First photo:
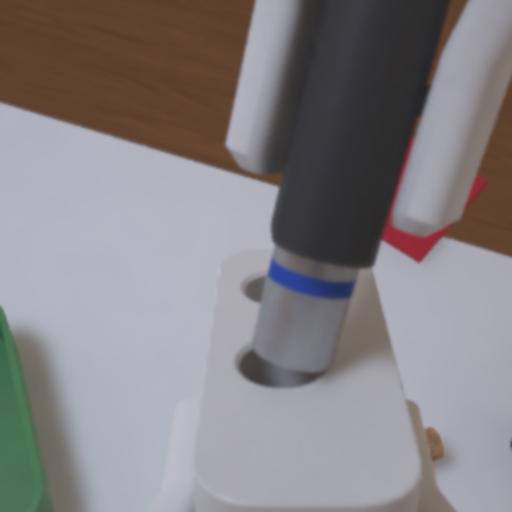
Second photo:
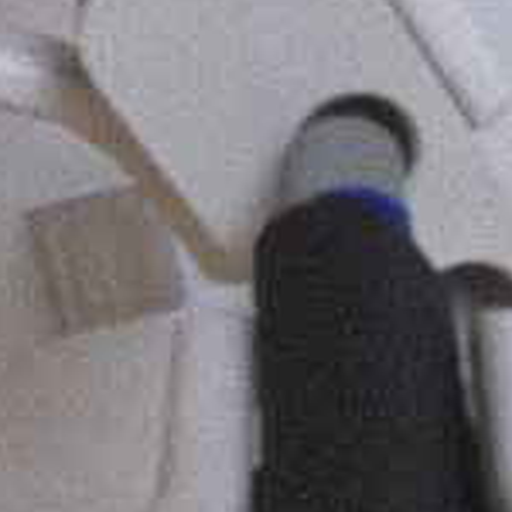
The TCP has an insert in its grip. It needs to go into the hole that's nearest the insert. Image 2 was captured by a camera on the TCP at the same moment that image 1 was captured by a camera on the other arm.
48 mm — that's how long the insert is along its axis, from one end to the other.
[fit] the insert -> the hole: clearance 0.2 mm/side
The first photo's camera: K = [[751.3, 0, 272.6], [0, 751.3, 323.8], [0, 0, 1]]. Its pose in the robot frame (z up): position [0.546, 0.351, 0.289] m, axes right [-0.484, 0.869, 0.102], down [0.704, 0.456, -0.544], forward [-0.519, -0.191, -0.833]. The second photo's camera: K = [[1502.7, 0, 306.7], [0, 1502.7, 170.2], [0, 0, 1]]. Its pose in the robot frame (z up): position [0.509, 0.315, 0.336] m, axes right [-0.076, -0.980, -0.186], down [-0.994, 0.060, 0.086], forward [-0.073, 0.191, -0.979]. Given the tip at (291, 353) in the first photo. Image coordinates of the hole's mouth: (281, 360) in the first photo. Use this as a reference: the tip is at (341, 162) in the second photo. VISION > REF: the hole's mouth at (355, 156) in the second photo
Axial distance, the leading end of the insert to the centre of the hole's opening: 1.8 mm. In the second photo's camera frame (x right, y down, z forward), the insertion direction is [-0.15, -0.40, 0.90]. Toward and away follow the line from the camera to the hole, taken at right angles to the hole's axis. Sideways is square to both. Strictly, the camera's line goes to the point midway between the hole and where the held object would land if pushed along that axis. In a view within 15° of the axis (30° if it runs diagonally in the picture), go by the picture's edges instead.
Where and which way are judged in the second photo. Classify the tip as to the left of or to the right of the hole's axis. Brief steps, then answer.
Tip at (341, 162), hole at (355, 156)
Gap along the axis ≈ 1.8 mm
Pushed straight in, it lands at (337, 154)
Its miss has a component of 15.6 px to the left
Scale that way ≈ 11.63 px/mm
Offset = 15.6 / 11.63 = 1.3 mm
Final answer: left
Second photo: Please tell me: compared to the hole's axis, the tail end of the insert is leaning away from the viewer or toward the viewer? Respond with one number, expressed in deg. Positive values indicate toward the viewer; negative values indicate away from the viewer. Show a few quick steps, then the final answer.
Tip at (341, 162)
30 mm back along its center line: (369, 434)
If it were straight, that would be at (418, 340)
The difference has a component of 77.5 px away from the viewer
At about 12.29 px/mm, that's 77.5 / 12.29 = 6.3 mm
Its tail end leans asin(6.3 / 30) = 12° that way, so its tip points toward the viewer
Final answer: -12
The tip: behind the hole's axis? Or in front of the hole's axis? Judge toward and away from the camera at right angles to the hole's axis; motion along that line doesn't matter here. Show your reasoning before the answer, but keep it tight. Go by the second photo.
The second photo: tip at (341, 162), hole at (355, 156)
The first photo: tip at (291, 353), hole at (281, 360)
Let g be the gap along the axis, d the offset away from the second photo's camera, and s the offset to the right in the second photo
s ≈ -1.3 mm
In the second photo it looks 0.0 mm out along the axis: 0.43 g + 0.9 d + 0.01 s = 0.0
In the first photo it looks 0.9 mm out along the axis: 0.84 g + 0.54 d + 0.09 s = 0.9
Solving: g = 1.7 mm, d = -0.8 mm
Final answer: in front
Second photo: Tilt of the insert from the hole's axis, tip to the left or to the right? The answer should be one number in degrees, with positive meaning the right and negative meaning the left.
11
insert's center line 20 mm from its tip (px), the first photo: (333, 194)
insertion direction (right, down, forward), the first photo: [0.00, 0.86, 0.51]
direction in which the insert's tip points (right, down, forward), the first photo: [-0.23, 0.91, 0.34]
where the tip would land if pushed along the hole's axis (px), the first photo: (291, 365)
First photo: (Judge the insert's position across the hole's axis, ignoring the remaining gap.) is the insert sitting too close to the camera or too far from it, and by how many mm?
too close to the camera, 1.1 mm
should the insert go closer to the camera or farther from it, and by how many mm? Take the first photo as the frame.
farther from the camera, 1.1 mm
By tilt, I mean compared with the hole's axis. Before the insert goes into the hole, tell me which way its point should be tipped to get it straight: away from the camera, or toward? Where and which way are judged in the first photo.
Away
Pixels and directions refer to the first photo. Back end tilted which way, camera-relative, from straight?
Away from the camera.
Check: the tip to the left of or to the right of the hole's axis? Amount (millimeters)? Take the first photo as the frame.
right, 1.2 mm
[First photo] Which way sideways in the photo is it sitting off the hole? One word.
right
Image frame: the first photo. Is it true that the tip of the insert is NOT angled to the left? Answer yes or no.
no
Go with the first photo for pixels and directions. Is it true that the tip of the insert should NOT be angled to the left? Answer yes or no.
yes
